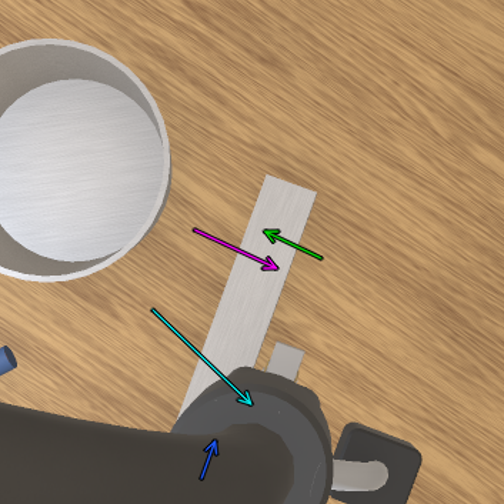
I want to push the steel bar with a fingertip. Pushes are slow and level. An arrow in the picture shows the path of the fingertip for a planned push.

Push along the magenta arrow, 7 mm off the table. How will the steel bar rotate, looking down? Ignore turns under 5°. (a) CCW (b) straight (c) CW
c
